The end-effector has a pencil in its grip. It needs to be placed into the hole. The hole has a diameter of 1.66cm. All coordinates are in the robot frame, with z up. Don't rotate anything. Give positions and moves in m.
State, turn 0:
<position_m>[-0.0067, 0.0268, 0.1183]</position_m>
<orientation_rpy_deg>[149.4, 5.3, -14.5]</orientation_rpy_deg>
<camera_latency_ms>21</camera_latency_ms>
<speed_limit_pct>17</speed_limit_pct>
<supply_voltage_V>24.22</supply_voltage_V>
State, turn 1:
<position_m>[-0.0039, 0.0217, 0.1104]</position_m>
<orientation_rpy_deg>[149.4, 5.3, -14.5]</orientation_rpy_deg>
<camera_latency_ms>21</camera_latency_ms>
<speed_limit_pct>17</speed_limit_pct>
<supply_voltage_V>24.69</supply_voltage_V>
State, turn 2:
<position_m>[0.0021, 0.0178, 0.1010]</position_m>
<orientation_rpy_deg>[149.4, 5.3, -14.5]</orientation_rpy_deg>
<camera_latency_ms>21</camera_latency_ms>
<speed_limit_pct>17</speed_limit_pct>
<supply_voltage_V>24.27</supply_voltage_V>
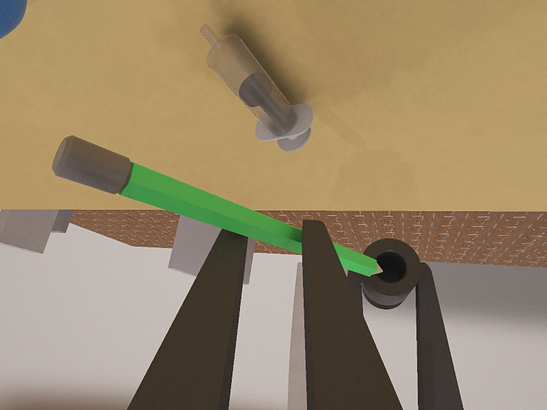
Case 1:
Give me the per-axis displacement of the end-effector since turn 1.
[0.0060, -0.0039, -0.0094]
